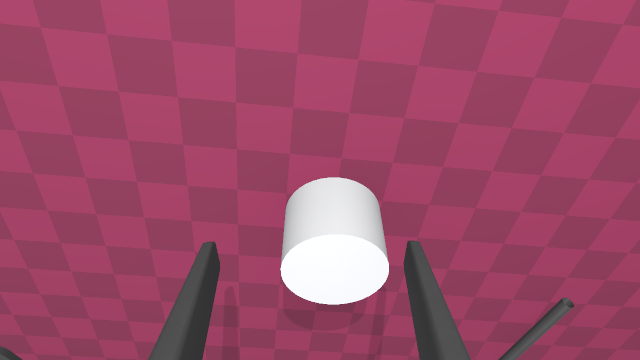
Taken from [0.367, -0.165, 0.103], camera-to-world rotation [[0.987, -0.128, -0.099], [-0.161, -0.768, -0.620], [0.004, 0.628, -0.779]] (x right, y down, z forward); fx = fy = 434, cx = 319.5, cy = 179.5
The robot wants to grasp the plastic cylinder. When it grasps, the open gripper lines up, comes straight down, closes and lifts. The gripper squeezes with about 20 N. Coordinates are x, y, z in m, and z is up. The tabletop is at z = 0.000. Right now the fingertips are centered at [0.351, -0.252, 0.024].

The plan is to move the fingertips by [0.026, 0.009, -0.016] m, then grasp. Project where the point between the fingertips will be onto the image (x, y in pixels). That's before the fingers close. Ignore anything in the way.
[396, 176]

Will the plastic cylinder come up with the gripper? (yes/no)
no

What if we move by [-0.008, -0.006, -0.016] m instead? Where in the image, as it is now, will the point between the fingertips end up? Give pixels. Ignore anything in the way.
[289, 230]
